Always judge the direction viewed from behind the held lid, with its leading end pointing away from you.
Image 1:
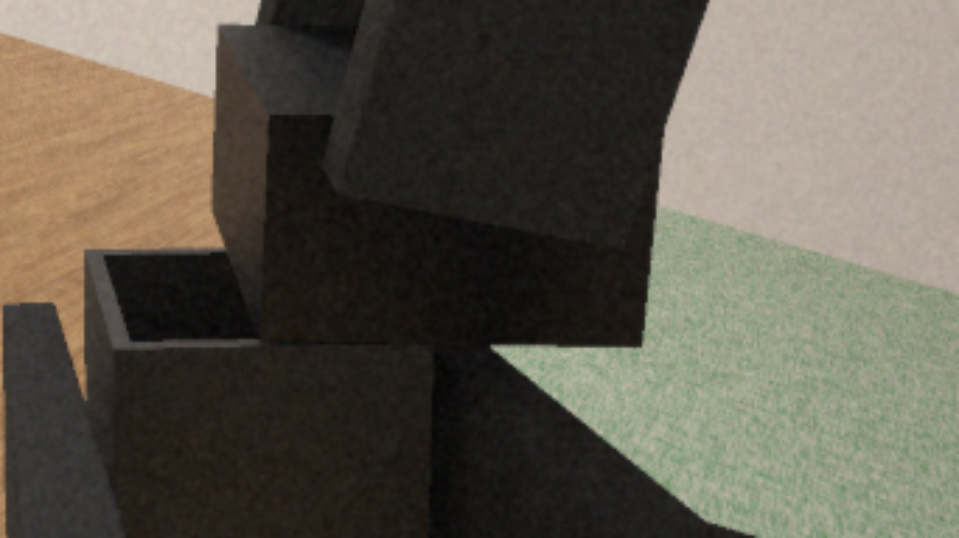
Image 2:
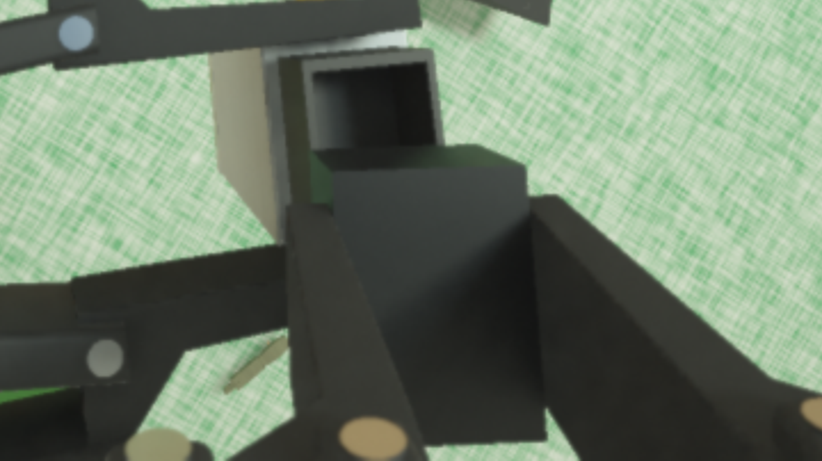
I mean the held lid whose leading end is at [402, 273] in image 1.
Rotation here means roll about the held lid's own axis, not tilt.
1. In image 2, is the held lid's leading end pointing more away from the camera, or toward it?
away
